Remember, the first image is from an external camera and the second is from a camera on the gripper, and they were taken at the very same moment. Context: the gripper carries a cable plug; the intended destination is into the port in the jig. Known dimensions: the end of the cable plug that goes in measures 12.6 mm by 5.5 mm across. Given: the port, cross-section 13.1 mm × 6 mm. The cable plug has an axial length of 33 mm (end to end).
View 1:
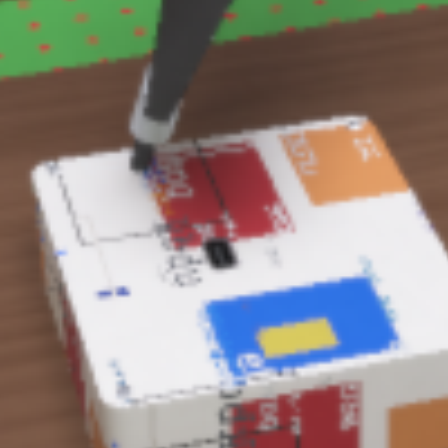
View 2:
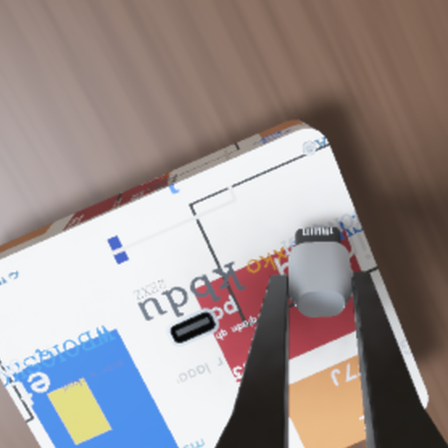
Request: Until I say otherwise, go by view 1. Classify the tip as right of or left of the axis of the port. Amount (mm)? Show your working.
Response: Tip at (141, 157), port at (219, 253)
Gap along the axis ≈ 5.0 mm
Pushed straight in, it lands at (142, 173)
Its miss has a component of 73.7 px left
Scale that way ≈ 3.83 px/mm
Offset = 73.7 / 3.83 = 19.2 mm
Final answer: left, 19.2 mm
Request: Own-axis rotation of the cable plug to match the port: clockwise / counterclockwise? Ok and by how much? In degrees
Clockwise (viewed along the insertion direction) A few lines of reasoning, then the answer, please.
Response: Across its tip, its midline runs from (131, 155) to (151, 160)
Matched to the port, that would run from (131, 157) to (151, 158)
So it's rolled about 19° clockwise
Final answer: counterclockwise, 19°
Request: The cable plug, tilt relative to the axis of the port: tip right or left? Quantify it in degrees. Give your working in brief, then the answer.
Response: Tip at (141, 157)
10 mm back along its center line: (149, 130)
If it were straight, that would be at (139, 126)
The difference has a component of 10.4 px right
At about 3.79 px/mm, that's 10.4 / 3.79 = 2.7 mm
Its tail end leans asin(2.7 / 10) = 16° that way, so its tip points left
Final answer: left, 16°
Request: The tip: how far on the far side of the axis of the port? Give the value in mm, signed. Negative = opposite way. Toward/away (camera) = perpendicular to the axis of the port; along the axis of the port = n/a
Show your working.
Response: View 1: tip at (141, 157), port at (219, 253)
View 2: tip at (317, 236), port at (192, 327)
Let g be the gap along the axis, d the offset away from view 1's camera, and s the offset to the right in view 1
s ≈ -19.3 mm
In view 1 it looks 26.8 mm out along the axis: 0.83 g + 0.56 d + 0.01 s = 26.8
In view 2 it looks 34.8 mm across the axis (right is positive): 0.97 d + 0.24 s = 34.8
Solving: g = 5.1 mm, d = 40.7 mm
Final answer: 40.7
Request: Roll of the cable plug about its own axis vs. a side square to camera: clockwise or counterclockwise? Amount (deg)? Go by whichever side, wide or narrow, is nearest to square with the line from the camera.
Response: Can't tell exactly from this view: probably between 21° clockwise and 17° counterclockwise. A closer look or another angle would help.
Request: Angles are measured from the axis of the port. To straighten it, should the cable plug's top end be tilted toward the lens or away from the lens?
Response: Away from the lens, 10 degrees.
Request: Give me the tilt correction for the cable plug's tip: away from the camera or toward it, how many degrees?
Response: Toward the camera, 10°
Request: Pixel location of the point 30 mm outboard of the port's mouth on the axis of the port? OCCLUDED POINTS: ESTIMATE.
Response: (216, 154)
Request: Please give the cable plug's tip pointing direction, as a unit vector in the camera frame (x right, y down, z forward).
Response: [-0.33, 0.74, 0.59]
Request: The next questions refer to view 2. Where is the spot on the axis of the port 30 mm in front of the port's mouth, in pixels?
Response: (192, 365)
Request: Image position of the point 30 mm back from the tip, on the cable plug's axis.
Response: (320, 296)
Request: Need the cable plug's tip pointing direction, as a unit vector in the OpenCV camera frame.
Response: [-0.02, -0.57, 0.82]
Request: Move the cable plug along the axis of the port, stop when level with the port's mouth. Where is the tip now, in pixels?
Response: (315, 232)
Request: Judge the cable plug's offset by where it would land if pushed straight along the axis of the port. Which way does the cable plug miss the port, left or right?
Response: right
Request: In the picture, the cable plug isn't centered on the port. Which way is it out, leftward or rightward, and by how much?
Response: Rightward, 41.2 mm
